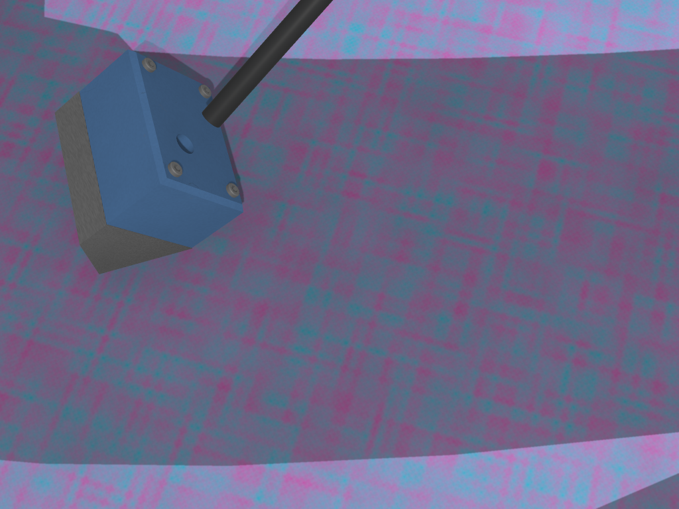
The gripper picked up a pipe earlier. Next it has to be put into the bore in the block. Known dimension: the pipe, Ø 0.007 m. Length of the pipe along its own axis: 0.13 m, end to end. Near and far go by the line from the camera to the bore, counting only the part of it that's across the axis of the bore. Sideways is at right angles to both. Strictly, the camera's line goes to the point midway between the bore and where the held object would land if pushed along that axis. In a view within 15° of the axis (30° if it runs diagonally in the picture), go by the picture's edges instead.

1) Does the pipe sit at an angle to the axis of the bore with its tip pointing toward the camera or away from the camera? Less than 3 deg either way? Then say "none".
Toward
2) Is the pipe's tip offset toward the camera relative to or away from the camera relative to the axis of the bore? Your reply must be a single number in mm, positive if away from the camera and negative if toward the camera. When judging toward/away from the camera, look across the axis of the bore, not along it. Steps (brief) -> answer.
Tip at [211, 119], bore at [185, 143]
Gap along the axis ≈ 11.2 mm
Pushed straight in, it lands at [186, 138]
Its miss has a component of 3.8 px away from the camera
Scale that way ≈ 1.64 px/mm
Offset = 3.8 / 1.64 = 2.3 mm
So: +2.3
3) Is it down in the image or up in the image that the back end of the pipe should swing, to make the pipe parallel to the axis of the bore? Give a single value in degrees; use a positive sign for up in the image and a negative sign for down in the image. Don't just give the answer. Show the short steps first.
Tip at [211, 119]
30 mm back along its center line: [274, 47]
If it were straight, that would be at [282, 64]
The difference has a component of 18.1 px up in the image
At about 3.47 px/mm, that's 18.1 / 3.47 = 5.2 mm
Its back end leans asin(5.2 / 30) = 10° that way, so its tip points down in the image
So: -10
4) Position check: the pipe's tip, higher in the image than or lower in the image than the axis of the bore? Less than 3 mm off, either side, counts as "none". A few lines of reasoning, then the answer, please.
Tip at [211, 119], bore at [185, 143]
Gap along the axis ≈ 11.2 mm
Pushed straight in, it lands at [186, 138]
Its miss has a component of 3.5 px up in the image
Scale that way ≈ 3.27 px/mm
Offset = 3.5 / 3.27 = 1.1 mm
So: none
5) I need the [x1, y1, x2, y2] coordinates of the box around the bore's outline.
[176, 133, 193, 153]
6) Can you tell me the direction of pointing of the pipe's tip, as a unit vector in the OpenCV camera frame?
[-0.68, 0.67, 0.31]
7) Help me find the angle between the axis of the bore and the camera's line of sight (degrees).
59 deg
